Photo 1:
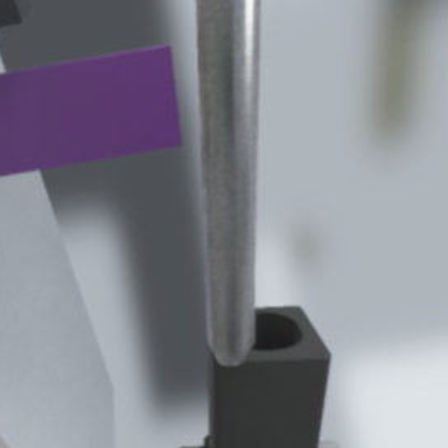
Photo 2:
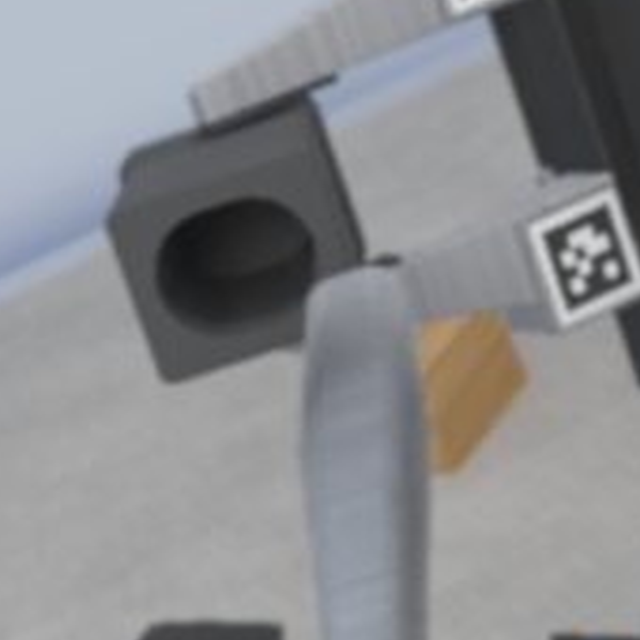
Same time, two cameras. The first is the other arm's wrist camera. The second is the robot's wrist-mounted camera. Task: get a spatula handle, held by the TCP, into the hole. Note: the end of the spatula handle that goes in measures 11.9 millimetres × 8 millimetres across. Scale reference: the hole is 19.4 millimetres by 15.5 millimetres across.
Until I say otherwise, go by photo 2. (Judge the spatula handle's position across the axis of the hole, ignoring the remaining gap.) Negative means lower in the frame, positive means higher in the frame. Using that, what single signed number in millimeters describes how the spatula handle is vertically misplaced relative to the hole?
-3.3 mm

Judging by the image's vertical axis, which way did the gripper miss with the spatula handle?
Down

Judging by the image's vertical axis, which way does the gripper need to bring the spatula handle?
Up

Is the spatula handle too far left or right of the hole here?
right

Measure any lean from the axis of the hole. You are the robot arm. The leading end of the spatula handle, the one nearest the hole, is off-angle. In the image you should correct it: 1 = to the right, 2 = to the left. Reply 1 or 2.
2

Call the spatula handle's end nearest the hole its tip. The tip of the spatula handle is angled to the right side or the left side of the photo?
It is angled to the right side.

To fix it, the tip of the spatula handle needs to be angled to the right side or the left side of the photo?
It needs to be angled to the left side.
